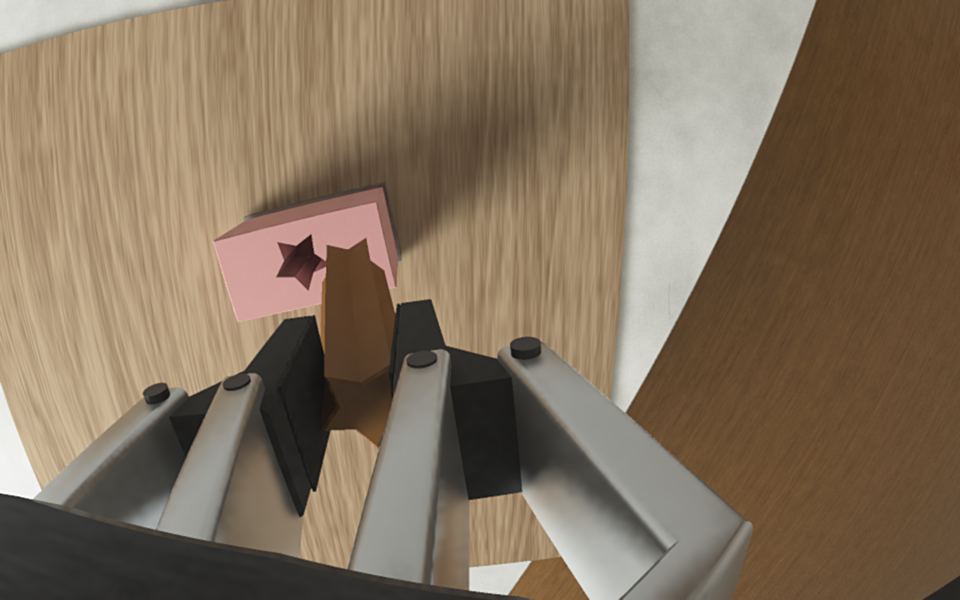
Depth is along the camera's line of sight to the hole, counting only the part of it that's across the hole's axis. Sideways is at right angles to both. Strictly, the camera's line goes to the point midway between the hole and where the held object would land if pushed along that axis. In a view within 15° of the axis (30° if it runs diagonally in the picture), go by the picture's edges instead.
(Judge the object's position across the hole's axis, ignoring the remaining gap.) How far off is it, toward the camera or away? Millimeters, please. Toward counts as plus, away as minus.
+13.2 mm

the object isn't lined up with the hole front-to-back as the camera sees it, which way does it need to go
back, away from the camera

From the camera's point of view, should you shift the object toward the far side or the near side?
The far side

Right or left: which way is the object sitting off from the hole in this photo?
right

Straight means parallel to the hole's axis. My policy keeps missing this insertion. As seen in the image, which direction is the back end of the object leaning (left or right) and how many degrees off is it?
Right, 9 degrees

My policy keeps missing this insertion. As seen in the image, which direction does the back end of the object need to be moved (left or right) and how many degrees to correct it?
Left, 9 degrees

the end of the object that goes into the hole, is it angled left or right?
left

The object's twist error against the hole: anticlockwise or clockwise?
The twist error is clockwise.

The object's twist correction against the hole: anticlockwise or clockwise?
The twist correction is anticlockwise.
